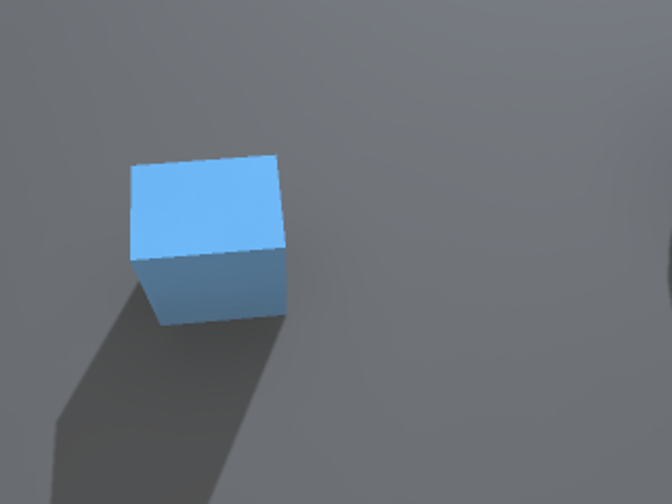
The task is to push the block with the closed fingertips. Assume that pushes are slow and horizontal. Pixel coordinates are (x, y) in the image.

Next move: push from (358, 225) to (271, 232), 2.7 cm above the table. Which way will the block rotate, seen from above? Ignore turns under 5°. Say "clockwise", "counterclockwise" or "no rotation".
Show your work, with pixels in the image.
In the image, it goes mostly left.
The center of mass is at (214, 245). Projected to the push's height, it's at (213, 237).
The push's line passes through the center of mass.
Pushing left, through the center of mass, slides it with almost no turn.
Answer: no rotation
